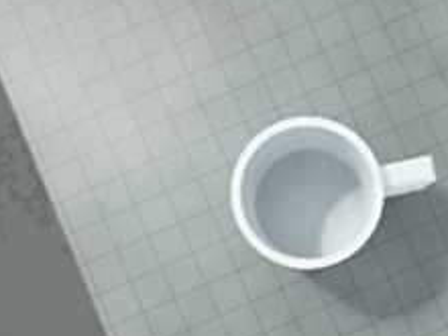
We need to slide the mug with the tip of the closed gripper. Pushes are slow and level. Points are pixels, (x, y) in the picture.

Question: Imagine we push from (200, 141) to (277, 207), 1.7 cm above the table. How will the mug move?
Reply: It slides, and turns counterclockwise by about 15° (seen from above).
